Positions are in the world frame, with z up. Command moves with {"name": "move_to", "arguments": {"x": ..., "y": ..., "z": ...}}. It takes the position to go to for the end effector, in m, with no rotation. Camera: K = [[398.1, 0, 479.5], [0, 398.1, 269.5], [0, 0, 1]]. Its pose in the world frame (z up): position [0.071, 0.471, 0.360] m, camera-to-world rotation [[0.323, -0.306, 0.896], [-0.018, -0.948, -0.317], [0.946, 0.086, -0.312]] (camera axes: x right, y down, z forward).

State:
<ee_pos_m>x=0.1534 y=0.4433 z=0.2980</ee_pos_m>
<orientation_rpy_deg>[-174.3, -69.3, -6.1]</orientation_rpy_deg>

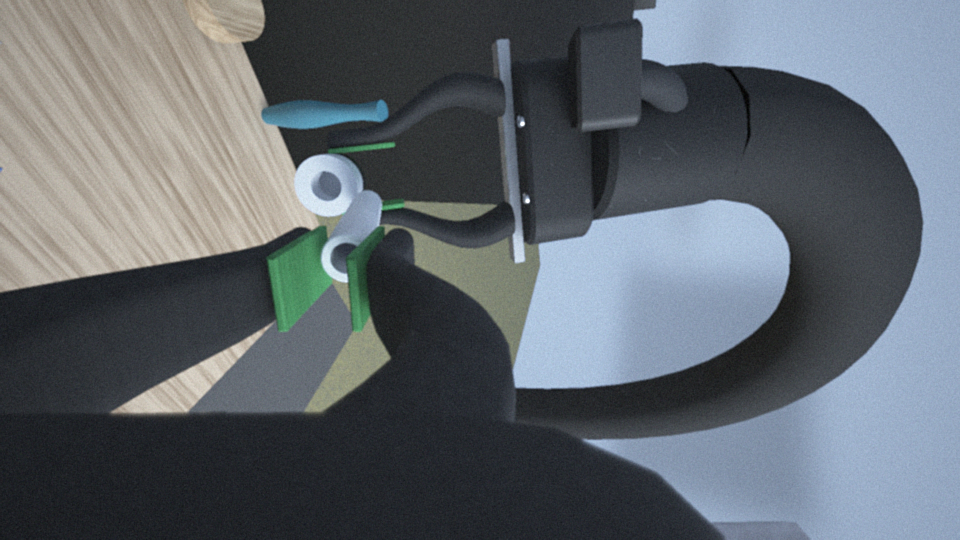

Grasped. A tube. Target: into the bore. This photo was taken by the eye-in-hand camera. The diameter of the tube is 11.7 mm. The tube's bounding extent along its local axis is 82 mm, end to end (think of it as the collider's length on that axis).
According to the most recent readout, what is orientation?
[-174.3, -69.3, -6.1]
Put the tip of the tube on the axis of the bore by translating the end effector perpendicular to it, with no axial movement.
{"name": "move_to", "arguments": {"x": 0.1465, "y": 0.4512, "z": 0.2836}}
